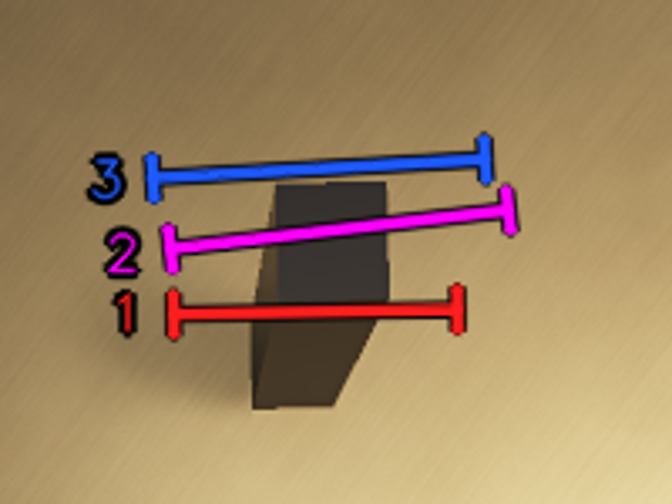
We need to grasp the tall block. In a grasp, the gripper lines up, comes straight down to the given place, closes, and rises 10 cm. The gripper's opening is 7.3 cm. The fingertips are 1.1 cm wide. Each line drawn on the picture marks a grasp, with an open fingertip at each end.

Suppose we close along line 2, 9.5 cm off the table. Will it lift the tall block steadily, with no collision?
No.
